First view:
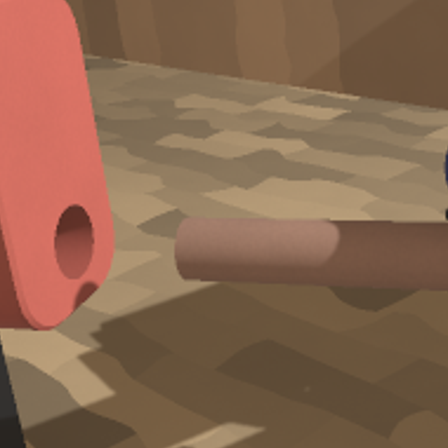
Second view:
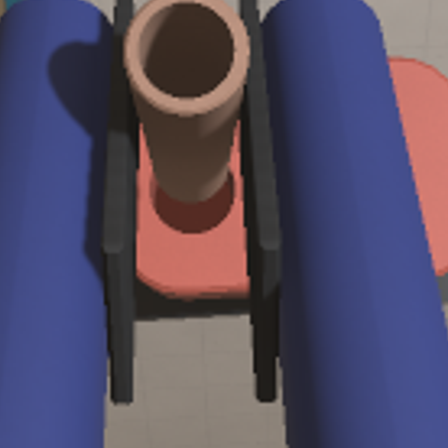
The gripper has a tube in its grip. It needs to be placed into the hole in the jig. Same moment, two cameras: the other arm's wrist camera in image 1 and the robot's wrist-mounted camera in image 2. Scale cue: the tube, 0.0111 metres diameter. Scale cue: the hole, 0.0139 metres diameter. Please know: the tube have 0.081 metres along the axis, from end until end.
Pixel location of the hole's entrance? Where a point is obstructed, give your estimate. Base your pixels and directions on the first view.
(74, 242)
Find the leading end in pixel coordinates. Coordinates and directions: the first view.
(188, 248)
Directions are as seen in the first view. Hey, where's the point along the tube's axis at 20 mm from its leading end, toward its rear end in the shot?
(297, 252)
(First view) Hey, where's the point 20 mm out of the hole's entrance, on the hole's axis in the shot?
(174, 245)
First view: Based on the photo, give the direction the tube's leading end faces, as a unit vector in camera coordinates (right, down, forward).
[-0.94, -0.03, 0.33]
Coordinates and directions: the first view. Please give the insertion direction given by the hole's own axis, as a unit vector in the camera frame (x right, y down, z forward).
[-0.94, -0.03, 0.33]
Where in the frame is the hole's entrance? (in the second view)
(192, 188)
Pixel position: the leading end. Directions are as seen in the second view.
(190, 162)
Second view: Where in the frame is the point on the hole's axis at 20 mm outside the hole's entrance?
(191, 174)
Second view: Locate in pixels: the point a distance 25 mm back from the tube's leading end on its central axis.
(189, 138)
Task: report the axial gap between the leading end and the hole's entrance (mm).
23.1
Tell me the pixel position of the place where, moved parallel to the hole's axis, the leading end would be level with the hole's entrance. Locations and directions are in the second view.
(191, 180)
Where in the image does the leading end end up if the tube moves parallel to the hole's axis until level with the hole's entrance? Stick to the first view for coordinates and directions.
(71, 244)
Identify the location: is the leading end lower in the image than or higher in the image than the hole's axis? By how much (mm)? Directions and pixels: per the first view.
0.5 mm lower
